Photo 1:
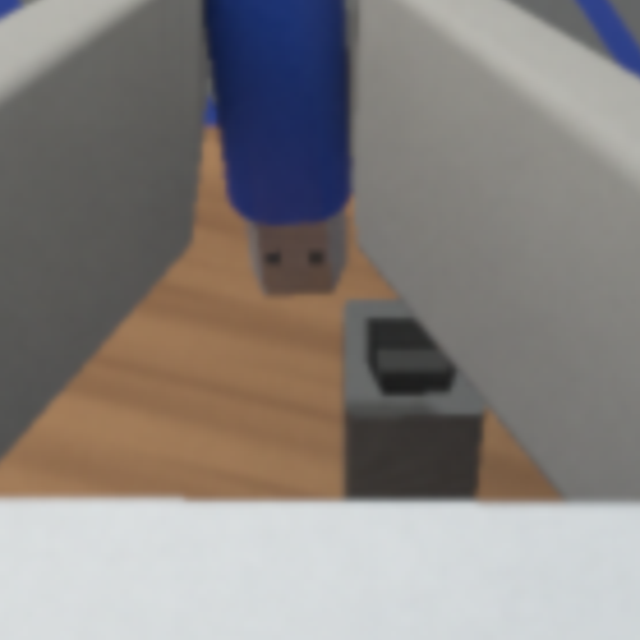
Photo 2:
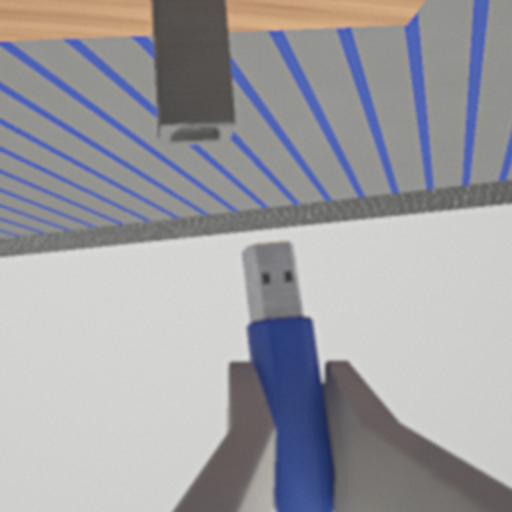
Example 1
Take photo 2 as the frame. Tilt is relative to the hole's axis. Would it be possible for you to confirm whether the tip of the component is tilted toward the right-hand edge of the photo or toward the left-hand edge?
It is tilted toward the left-hand edge.
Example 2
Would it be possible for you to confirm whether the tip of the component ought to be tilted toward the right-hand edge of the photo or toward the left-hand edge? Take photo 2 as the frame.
It ought to be tilted toward the right-hand edge.
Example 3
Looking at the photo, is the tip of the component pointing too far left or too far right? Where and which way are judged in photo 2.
It's pointing too far left.
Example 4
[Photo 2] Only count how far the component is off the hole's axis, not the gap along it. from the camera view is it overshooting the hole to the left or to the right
to the right
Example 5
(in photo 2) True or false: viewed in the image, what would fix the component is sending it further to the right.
False
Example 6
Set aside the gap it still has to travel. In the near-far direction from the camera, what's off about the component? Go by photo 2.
It's too near the camera.
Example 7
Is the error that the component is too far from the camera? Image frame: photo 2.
No
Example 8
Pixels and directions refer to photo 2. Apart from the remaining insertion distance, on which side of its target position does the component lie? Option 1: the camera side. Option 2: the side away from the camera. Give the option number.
1
